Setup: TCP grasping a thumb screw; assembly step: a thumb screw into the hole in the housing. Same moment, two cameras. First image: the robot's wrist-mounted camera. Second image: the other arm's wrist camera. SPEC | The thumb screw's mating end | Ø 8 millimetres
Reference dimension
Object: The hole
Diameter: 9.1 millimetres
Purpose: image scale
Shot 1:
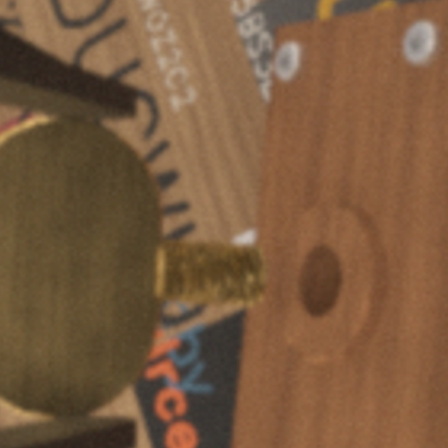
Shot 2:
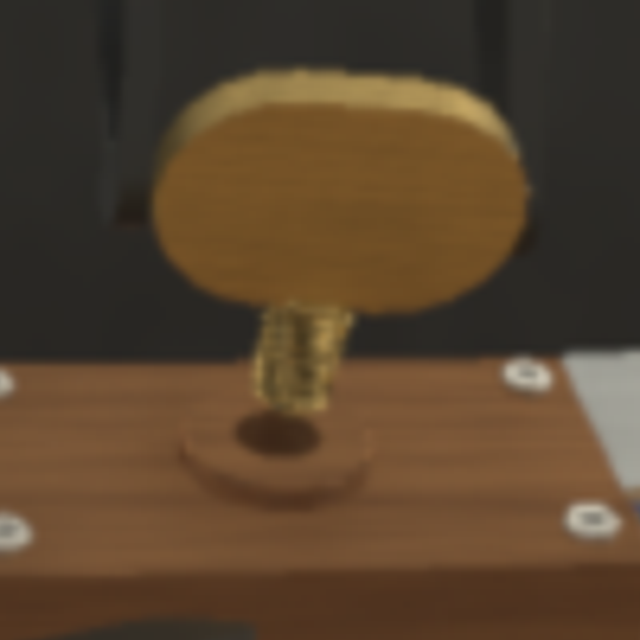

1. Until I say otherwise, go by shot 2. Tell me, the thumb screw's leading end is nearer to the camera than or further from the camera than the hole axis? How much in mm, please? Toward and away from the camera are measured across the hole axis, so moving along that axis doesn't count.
2.9 mm nearer

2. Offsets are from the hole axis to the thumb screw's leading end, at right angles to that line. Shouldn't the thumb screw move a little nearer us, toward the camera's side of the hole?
No

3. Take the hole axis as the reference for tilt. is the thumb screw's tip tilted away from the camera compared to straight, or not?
yes

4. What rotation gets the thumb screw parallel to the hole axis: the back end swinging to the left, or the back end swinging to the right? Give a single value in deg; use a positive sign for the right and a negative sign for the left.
-7

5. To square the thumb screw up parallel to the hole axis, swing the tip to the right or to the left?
Right

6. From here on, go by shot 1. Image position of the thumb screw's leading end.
[256, 275]

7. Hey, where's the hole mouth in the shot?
[319, 280]

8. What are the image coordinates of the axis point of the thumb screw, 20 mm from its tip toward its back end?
[101, 268]

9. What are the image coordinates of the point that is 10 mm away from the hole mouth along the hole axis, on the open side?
[252, 271]

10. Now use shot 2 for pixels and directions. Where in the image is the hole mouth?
[277, 434]

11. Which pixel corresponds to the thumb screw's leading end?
[290, 389]

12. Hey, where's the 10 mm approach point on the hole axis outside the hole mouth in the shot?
[284, 350]

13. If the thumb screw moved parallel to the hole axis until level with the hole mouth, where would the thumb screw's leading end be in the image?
[284, 450]

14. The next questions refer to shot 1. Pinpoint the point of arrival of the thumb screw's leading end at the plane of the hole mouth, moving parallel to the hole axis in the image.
[304, 281]

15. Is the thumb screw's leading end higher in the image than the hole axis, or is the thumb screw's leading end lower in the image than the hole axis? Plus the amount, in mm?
0.4 mm lower
